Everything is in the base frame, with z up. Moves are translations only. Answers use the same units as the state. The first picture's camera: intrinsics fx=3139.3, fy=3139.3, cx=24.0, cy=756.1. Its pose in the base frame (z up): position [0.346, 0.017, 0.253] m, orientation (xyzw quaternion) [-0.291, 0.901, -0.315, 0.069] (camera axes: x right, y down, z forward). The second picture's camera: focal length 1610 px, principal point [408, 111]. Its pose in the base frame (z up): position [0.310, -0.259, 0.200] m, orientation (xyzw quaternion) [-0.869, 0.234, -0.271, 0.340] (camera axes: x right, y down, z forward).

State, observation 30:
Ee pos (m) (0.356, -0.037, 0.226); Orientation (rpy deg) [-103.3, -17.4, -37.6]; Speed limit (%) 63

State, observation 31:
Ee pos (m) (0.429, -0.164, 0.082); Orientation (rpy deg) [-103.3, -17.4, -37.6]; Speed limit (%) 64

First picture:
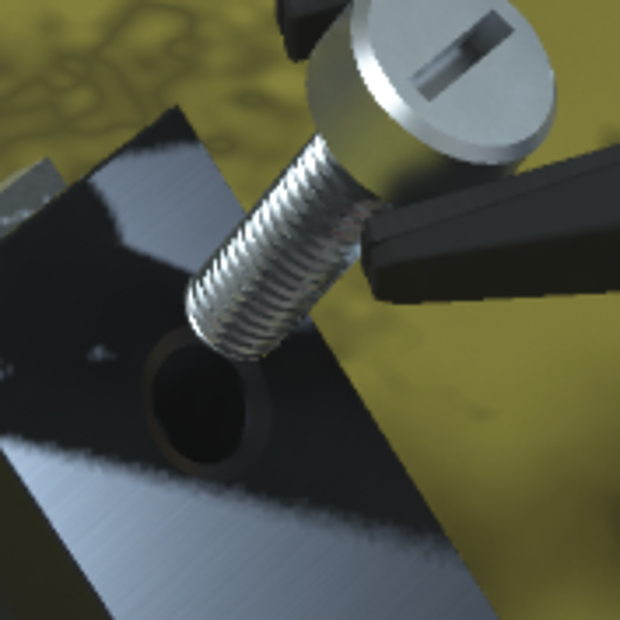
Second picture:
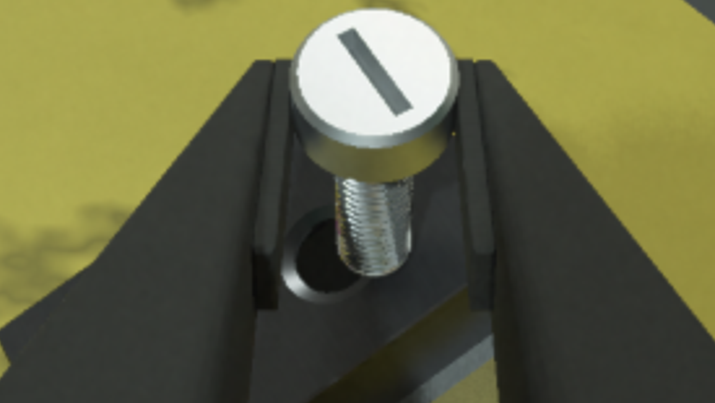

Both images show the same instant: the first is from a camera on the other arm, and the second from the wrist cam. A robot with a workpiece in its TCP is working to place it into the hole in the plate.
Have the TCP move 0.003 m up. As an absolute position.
(0.429, -0.164, 0.085)
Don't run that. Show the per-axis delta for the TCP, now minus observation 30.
(0.073, -0.127, -0.144)
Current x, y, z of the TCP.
(0.429, -0.164, 0.082)
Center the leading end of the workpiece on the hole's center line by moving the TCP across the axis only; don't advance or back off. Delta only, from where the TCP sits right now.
(-0.004, 0.005, -0.004)
